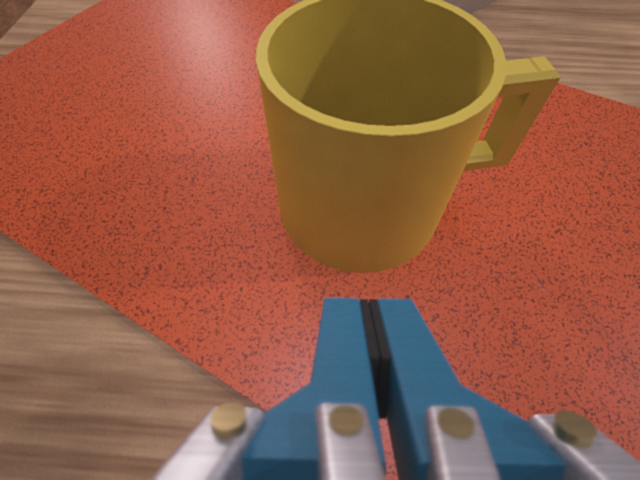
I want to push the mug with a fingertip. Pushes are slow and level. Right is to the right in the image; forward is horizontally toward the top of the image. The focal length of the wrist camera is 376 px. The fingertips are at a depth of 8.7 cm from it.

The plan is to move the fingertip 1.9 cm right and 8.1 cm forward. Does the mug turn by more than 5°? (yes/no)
yes

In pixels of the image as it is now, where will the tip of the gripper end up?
(405, 97)

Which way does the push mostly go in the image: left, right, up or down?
up

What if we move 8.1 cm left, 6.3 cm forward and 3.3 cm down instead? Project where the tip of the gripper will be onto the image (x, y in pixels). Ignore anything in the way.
(142, 199)
